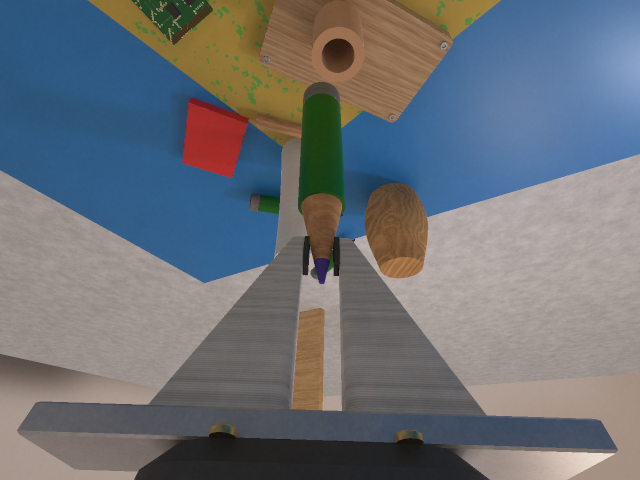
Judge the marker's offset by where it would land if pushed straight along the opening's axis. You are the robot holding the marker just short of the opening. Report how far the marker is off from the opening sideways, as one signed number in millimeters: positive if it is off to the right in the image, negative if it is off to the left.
-9 mm
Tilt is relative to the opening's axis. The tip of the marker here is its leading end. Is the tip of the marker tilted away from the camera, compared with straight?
No
